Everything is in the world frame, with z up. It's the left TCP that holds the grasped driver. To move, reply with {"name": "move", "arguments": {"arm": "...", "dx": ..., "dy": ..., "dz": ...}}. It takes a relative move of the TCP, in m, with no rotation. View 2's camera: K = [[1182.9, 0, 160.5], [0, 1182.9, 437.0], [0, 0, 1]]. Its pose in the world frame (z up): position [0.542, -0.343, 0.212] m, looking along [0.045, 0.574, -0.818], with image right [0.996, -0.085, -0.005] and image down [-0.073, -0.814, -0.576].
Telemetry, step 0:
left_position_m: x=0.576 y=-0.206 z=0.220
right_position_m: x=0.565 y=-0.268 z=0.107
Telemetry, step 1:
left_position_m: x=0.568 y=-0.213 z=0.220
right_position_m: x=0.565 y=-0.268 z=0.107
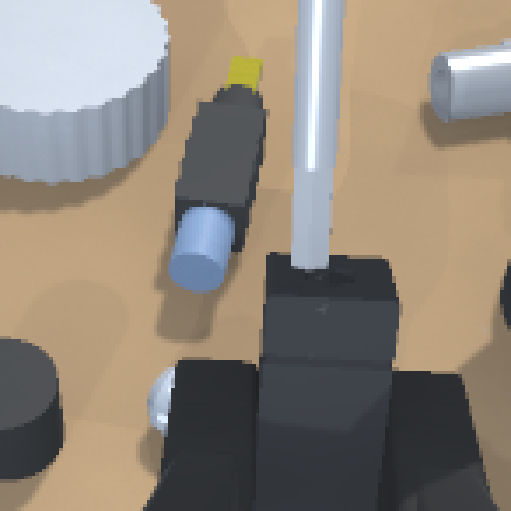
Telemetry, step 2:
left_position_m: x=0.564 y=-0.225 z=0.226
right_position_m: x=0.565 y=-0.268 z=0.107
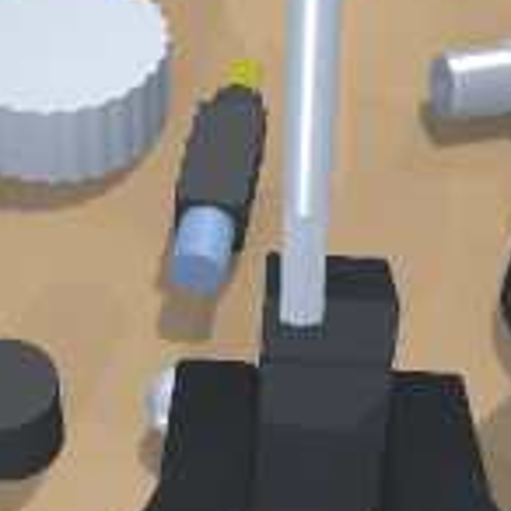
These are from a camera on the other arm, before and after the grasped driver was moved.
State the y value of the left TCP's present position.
-0.225 m
